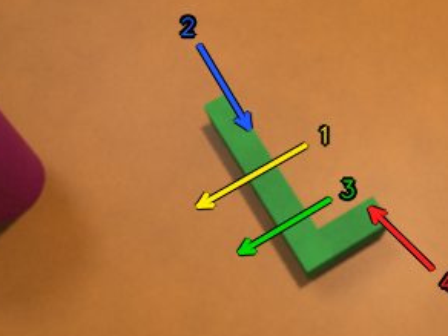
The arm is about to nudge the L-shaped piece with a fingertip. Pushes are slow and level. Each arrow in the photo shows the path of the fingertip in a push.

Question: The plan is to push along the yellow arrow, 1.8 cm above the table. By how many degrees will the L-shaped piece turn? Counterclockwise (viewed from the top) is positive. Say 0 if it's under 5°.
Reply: 46
